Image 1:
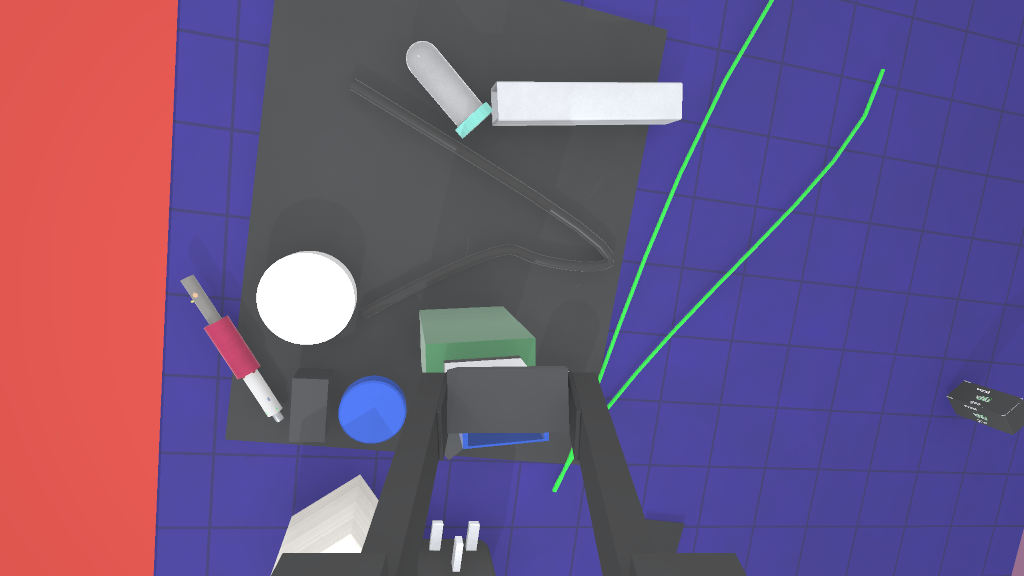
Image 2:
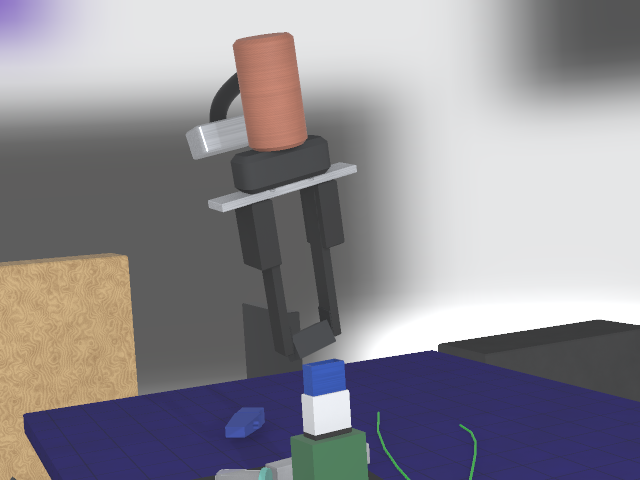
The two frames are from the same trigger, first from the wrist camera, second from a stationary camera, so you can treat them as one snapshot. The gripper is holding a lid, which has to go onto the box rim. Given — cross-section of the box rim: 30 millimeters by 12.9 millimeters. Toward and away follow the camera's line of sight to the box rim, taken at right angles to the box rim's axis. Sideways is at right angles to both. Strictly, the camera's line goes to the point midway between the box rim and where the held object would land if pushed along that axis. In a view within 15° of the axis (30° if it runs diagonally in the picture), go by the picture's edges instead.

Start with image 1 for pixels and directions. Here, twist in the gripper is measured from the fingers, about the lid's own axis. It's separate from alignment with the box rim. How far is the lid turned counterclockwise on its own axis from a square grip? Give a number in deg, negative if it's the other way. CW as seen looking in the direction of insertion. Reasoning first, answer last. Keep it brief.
Across its leading end, its midline runs from (457, 395) to (565, 394)
Square in the fingers, that would run from (457, 394) to (565, 395)
So it's rolled about 1° counterclockwise
Final answer: 1
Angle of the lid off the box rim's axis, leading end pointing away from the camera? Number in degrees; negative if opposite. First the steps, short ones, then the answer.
Leading end at (510, 394)
10 mm back along its center line: (509, 397)
If it were straight, that would be at (517, 405)
The difference has a component of 10.3 px toward the camera
At about 3.04 px/mm, that's 10.3 / 3.04 = 3.4 mm
Its rear end leans asin(3.4 / 10) = 20° that way, so its leading end points away from the camera
Final answer: 20
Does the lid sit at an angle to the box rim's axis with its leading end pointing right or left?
Right
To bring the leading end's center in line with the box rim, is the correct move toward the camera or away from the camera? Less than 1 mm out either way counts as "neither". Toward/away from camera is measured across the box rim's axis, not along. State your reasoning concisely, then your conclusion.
Image 1: leading end at (510, 394), box rim at (506, 426)
Image 2: leading end at (313, 351), box rim at (323, 362)
Let g be the gap along the axis, d the offset away from image 1's camera, and s the offset to the right in image 1
s ≈ 6.2 mm
In image 1 it looks -8.4 mm out along the axis: 0.44 g + 0.9 d - 0.03 s = -8.4
In image 2 it looks 8.8 mm out along the axis: 0.98 g - 0.1 d + 0.16 s = 8.8
Solving: g = 6.7 mm, d = -12.4 mm
Final answer: Away
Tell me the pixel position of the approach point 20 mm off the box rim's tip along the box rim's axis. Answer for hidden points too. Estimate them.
(519, 453)
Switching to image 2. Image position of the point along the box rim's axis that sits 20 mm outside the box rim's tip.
(321, 336)
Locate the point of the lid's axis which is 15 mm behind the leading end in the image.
(305, 334)
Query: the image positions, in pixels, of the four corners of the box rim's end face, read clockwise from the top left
(302, 364), (334, 358), (344, 360), (311, 366)
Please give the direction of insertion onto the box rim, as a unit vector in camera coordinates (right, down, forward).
[0.06, 1.00, 0.05]
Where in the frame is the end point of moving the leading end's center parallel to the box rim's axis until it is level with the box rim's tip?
(313, 360)
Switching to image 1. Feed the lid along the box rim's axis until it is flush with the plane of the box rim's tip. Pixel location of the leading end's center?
(506, 387)
